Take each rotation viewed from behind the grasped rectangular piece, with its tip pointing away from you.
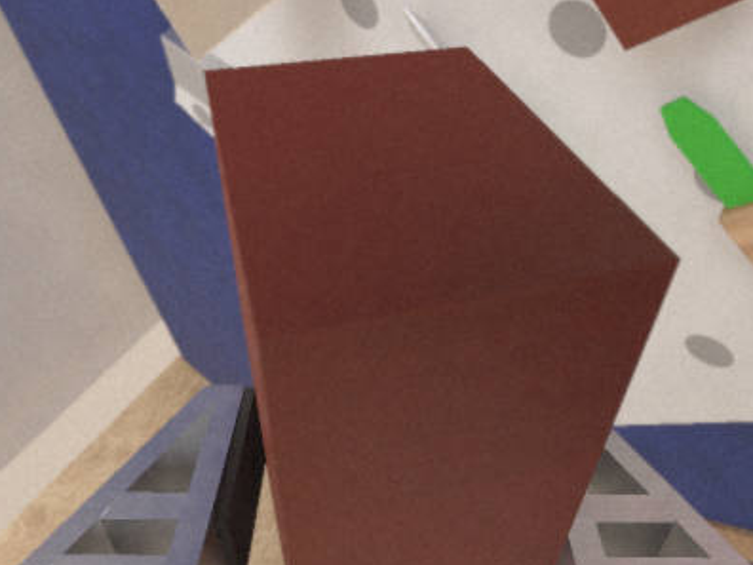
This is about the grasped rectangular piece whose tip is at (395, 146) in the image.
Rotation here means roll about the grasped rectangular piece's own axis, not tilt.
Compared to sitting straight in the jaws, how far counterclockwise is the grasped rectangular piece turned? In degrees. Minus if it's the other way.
-17
